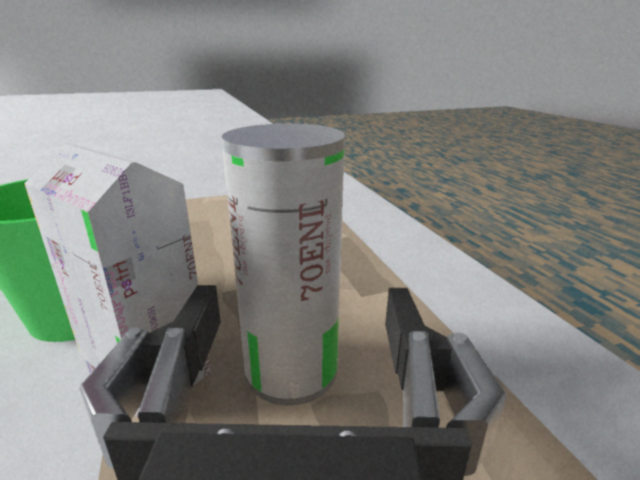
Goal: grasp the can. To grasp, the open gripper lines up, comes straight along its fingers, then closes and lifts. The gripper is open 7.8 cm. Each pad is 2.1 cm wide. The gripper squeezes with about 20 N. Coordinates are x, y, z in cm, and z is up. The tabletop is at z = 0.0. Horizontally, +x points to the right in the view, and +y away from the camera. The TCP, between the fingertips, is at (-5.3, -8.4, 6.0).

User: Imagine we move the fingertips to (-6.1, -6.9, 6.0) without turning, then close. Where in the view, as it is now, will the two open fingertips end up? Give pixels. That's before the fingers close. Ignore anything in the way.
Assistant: (209, 287) and (365, 289)

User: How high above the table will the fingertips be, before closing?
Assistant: 6.0 cm

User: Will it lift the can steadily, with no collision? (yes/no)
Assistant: yes
